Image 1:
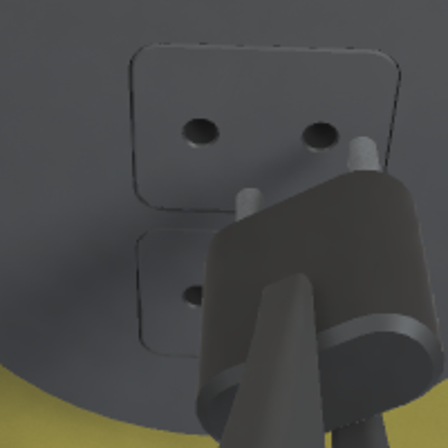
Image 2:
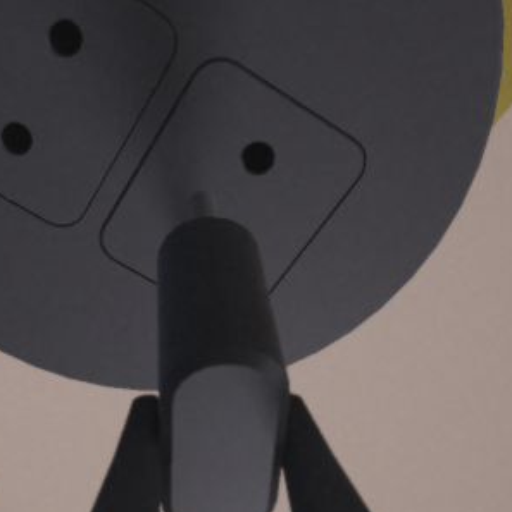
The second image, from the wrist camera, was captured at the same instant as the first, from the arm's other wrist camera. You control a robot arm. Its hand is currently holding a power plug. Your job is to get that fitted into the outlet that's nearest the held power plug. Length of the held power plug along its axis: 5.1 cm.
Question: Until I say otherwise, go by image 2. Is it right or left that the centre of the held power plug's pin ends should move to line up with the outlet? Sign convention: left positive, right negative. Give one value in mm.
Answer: -3.6

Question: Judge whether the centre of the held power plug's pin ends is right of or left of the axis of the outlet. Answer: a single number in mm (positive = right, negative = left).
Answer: -3.6

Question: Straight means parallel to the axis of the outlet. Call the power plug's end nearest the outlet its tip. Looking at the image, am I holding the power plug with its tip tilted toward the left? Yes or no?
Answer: Yes

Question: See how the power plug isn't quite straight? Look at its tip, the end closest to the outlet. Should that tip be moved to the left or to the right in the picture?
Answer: Right

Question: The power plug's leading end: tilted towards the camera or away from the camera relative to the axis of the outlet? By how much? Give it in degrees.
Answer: Towards, 4°

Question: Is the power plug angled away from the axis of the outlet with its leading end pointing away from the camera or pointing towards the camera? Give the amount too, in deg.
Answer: Towards, 4°

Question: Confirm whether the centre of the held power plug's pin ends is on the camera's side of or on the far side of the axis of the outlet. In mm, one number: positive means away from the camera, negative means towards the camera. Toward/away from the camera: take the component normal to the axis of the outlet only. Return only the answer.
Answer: 6.0

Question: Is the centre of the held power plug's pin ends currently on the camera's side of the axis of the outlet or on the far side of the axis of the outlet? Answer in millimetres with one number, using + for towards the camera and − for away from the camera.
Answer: -6.0

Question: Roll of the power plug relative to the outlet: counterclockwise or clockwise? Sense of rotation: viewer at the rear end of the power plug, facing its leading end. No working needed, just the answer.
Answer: Counterclockwise

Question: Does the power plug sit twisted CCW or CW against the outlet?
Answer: It sits twisted 31° CCW.
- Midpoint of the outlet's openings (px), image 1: (260, 135)
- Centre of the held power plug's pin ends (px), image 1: (304, 173)
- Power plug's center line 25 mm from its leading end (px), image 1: (310, 269)
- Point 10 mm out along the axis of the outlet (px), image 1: (259, 175)
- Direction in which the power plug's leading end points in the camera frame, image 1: [0.06, -0.62, 0.78]
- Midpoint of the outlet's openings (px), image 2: (226, 203)
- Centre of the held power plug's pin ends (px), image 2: (200, 253)
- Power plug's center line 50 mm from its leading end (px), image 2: (222, 456)
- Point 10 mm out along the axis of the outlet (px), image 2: (225, 226)
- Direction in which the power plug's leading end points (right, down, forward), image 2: [0.00, -0.61, 0.79]
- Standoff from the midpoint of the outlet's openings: 8.4 mm
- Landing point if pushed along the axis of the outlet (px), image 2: (202, 233)
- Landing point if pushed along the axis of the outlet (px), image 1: (304, 139)

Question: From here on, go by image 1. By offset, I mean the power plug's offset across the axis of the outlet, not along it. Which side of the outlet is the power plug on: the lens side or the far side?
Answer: the far side

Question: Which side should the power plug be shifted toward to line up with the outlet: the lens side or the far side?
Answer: the lens side
